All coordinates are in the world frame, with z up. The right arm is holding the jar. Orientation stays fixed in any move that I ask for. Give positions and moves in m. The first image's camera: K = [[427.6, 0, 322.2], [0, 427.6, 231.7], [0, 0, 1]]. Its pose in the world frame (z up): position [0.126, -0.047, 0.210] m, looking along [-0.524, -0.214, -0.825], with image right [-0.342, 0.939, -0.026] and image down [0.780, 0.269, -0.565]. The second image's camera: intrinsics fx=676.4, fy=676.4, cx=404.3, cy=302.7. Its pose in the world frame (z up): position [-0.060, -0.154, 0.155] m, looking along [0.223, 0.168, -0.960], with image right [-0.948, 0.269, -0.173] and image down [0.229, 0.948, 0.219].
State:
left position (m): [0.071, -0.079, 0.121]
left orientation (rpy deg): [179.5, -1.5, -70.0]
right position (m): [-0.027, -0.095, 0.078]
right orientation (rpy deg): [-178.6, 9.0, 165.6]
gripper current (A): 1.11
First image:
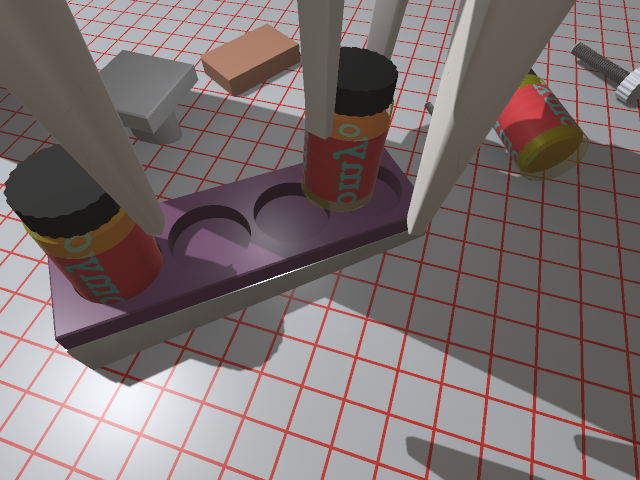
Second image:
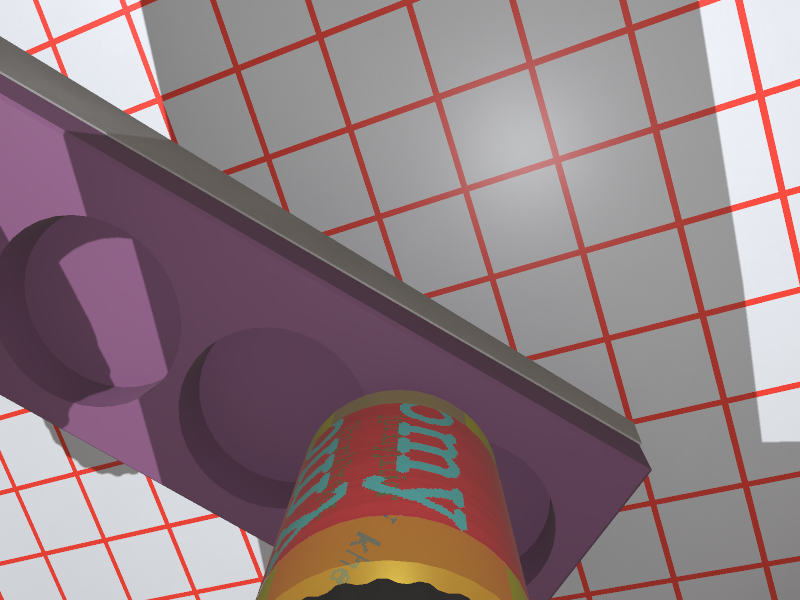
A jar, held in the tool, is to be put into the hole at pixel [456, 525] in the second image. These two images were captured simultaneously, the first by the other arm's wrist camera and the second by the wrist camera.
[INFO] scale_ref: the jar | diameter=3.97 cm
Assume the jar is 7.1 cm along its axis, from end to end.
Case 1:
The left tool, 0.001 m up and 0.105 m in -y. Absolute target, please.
[0.071, -0.184, 0.122]
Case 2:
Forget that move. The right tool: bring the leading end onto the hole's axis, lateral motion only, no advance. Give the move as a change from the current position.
[-0.008, 0.015, -0.001]
